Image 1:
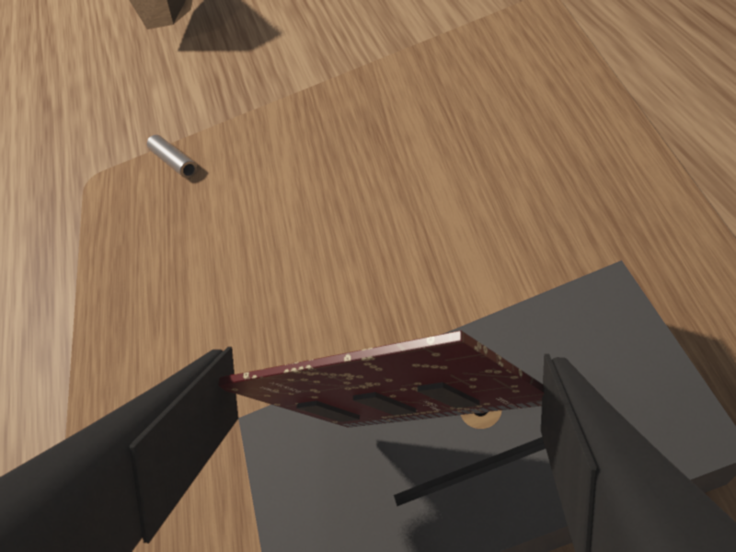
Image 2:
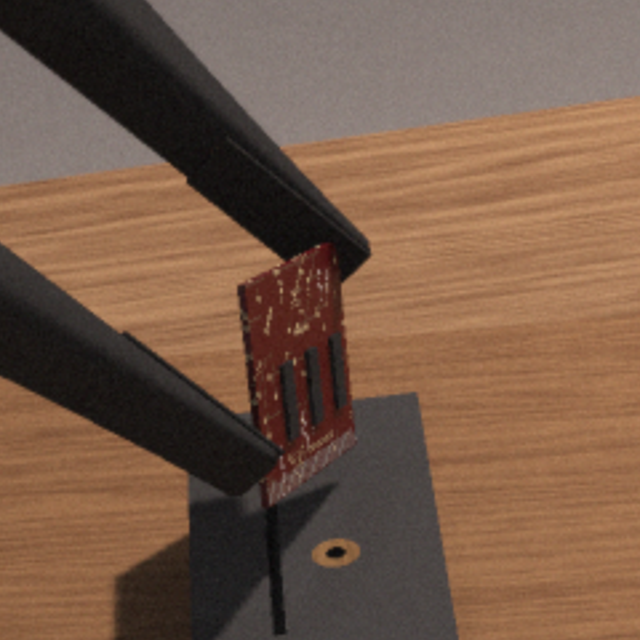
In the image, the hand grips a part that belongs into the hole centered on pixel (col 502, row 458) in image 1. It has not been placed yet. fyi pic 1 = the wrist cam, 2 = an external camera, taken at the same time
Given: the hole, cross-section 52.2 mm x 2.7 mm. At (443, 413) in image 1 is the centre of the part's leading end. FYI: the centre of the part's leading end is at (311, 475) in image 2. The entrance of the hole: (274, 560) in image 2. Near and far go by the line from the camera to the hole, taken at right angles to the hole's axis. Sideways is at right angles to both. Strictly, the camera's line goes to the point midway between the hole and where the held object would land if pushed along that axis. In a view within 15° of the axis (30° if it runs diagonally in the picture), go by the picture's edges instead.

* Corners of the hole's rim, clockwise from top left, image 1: (393, 494), (609, 410), (616, 421), (396, 506)
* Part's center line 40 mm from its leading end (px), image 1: (329, 365)
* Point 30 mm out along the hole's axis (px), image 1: (486, 417)
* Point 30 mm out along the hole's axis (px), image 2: (255, 432)
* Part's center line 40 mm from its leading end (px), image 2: (290, 274)
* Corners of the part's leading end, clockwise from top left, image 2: (262, 507), (348, 446), (355, 445), (270, 507)
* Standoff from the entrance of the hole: 14.1 mm
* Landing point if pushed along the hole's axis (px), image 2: (318, 533)
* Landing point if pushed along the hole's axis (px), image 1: (454, 432)
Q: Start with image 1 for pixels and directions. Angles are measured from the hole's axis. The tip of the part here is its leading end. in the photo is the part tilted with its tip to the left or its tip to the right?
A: right
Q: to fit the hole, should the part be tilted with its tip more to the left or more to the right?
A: left
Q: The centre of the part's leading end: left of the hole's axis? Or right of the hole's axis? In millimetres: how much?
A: Left, 7.1 mm
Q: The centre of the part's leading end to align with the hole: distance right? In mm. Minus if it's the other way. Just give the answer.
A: 7.1
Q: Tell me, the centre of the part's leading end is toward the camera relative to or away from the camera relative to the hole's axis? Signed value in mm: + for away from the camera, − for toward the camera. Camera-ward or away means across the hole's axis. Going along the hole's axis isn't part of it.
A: 10.1
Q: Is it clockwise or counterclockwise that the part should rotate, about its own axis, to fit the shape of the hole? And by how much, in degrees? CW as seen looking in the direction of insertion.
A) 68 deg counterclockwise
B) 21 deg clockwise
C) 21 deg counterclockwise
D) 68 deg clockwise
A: C
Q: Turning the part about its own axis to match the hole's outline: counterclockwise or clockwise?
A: Counterclockwise
